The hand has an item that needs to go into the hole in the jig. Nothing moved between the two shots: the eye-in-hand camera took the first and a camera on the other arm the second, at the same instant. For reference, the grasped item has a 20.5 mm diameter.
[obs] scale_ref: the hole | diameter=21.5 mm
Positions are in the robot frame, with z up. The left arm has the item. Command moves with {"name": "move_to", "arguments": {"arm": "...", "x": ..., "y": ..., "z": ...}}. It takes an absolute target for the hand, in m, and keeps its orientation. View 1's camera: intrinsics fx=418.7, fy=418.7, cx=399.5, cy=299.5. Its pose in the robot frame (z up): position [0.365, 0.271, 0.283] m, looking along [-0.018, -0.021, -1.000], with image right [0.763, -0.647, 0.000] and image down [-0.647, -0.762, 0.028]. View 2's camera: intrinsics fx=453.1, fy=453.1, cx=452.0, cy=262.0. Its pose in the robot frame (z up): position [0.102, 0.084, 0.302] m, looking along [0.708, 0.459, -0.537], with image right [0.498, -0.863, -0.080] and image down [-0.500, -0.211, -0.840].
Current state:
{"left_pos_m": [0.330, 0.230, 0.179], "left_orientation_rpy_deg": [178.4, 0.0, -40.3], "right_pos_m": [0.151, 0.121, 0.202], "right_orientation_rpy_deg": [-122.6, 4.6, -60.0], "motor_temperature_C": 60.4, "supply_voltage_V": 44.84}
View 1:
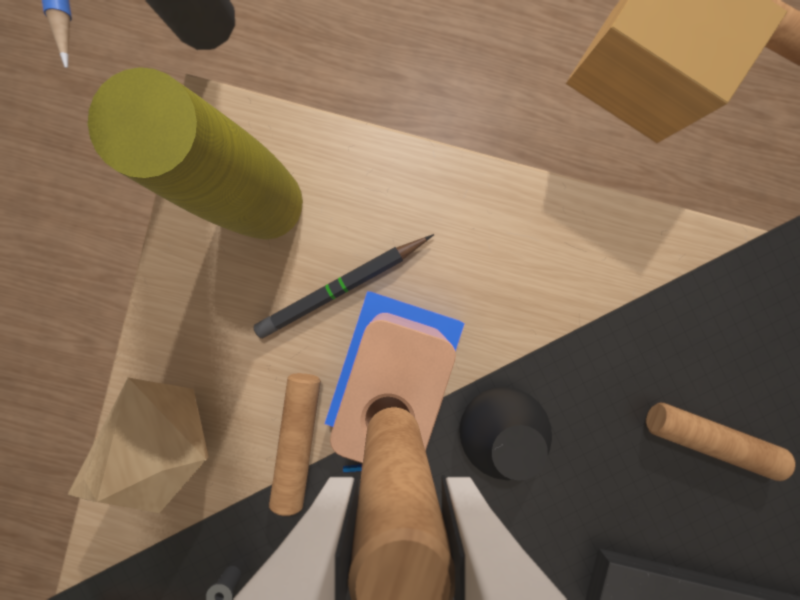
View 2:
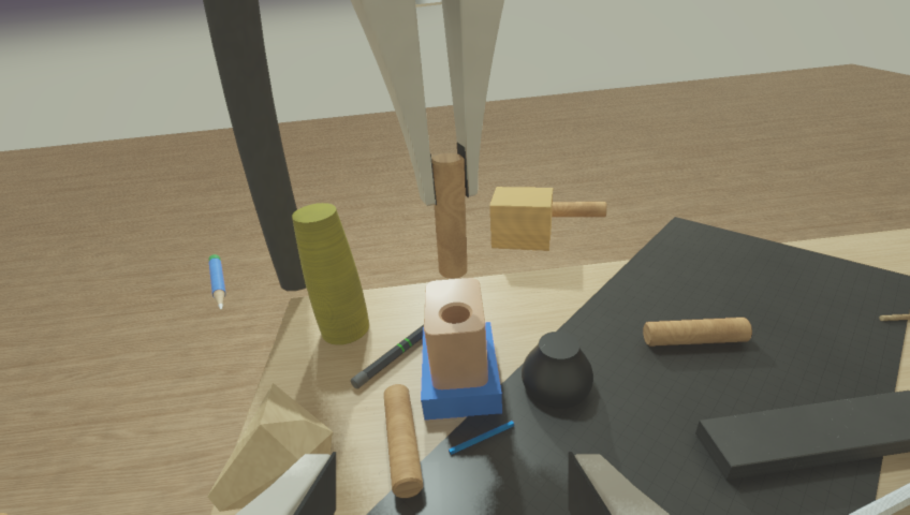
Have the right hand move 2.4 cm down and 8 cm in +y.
{"name": "move_to", "arguments": {"arm": "right", "x": 0.151, "y": 0.201, "z": 0.178}}
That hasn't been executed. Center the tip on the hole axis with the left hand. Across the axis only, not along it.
{"name": "move_to", "arguments": {"arm": "left", "x": 0.324, "y": 0.228, "z": 0.179}}
